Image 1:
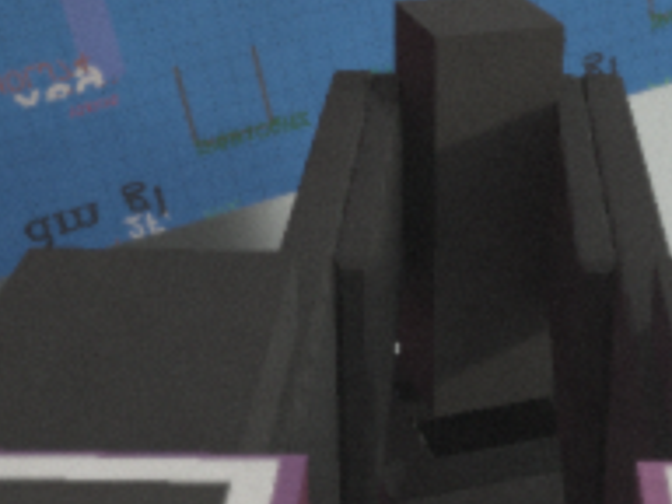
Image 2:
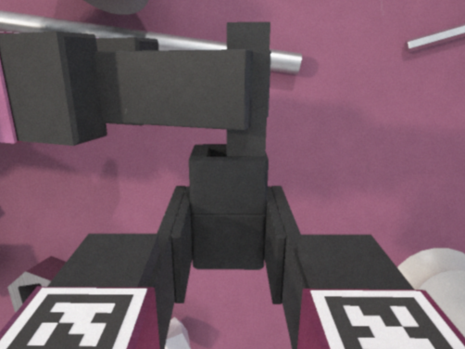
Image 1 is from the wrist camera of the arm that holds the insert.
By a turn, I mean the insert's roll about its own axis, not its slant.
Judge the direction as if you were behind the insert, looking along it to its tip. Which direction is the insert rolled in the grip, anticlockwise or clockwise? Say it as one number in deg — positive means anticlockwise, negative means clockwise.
+21

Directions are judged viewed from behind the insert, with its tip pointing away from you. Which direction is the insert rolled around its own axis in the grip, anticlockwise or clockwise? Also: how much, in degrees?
anticlockwise, 21 degrees
